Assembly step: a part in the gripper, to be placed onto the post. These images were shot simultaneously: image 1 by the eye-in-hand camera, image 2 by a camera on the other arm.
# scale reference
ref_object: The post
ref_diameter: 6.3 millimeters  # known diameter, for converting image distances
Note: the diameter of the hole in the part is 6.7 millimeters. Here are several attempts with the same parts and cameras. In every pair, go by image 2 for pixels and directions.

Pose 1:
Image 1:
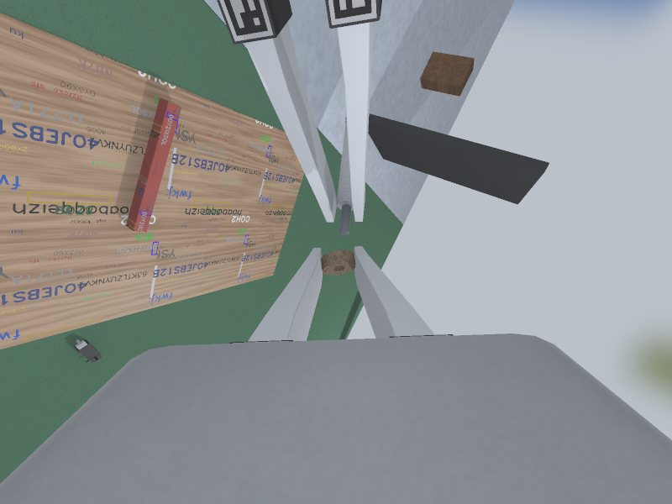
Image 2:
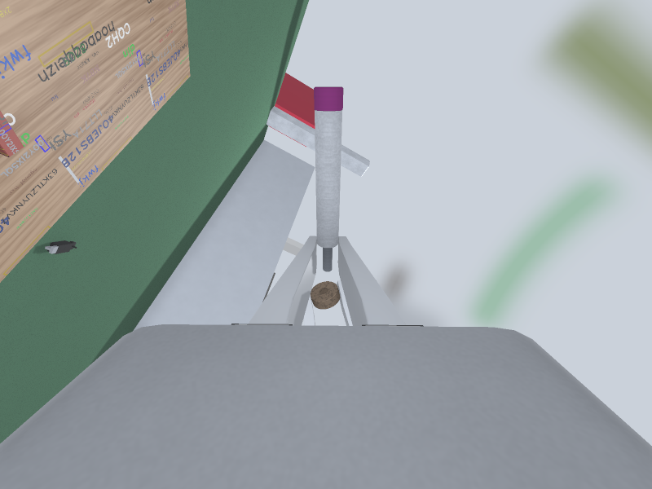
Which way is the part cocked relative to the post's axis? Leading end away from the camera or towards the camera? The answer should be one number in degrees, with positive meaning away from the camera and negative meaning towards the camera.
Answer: -2
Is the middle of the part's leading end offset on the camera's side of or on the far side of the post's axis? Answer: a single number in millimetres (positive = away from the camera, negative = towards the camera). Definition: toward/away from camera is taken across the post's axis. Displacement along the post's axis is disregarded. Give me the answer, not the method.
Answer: -1.7

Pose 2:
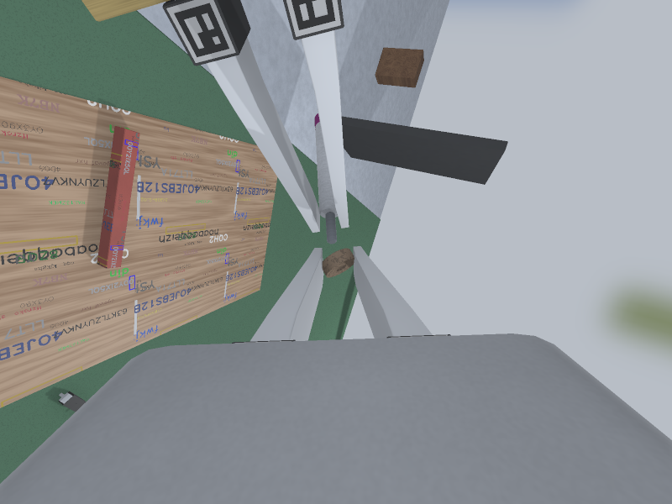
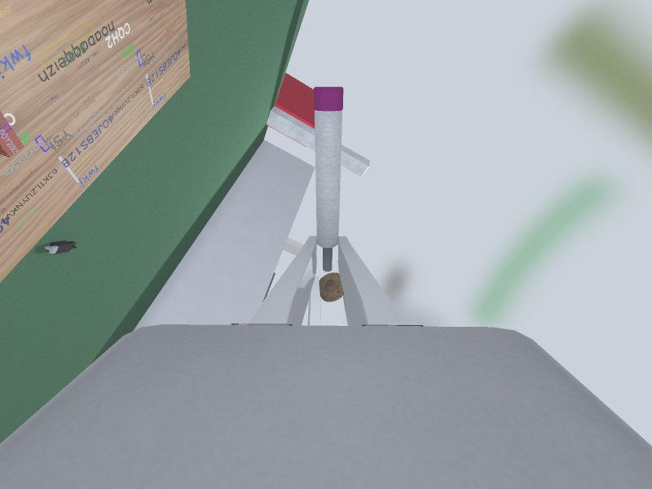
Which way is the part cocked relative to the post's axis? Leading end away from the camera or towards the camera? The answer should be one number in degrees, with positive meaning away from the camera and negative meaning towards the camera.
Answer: -8
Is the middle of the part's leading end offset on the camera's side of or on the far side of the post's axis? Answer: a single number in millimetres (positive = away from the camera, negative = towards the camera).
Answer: -0.5

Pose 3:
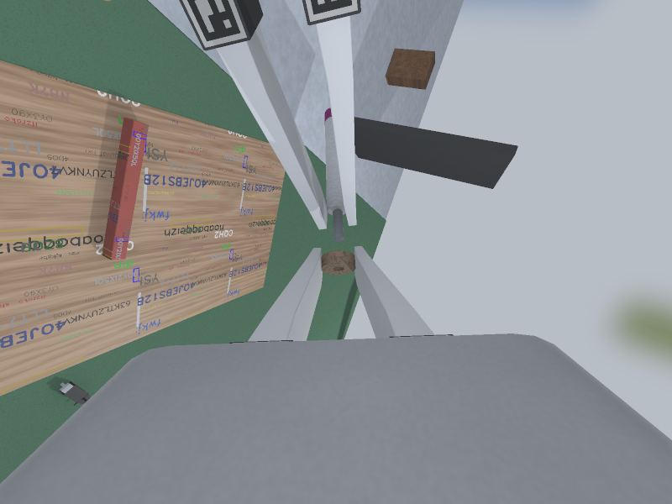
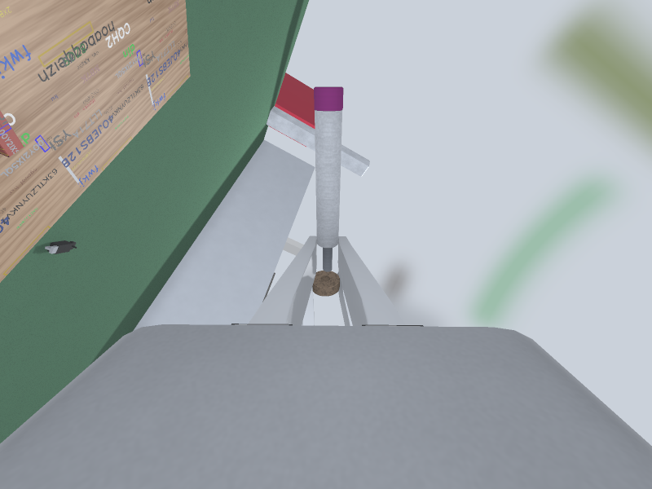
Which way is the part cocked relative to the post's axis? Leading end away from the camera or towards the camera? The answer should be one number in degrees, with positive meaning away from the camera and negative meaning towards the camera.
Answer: 0
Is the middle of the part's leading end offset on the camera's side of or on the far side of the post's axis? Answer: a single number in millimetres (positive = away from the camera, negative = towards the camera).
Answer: 3.4

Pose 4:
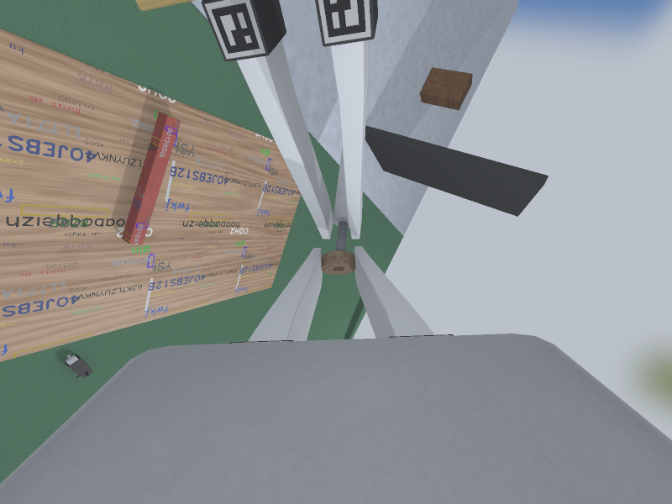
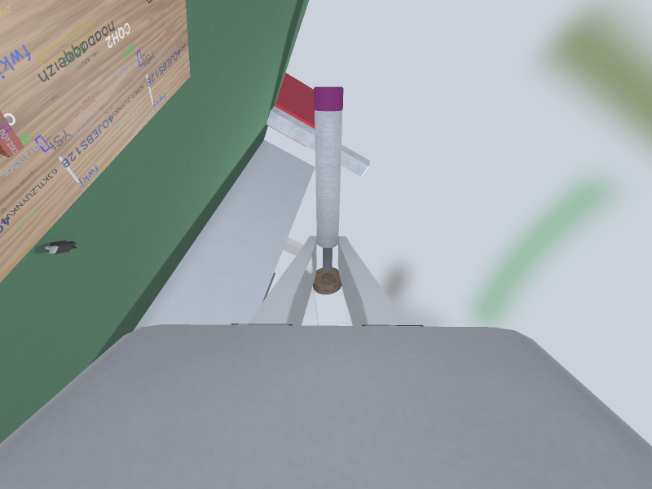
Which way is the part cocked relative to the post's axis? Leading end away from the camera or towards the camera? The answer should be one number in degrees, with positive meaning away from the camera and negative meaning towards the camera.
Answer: -3
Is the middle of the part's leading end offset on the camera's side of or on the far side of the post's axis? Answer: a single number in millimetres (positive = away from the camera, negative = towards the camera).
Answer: -1.0
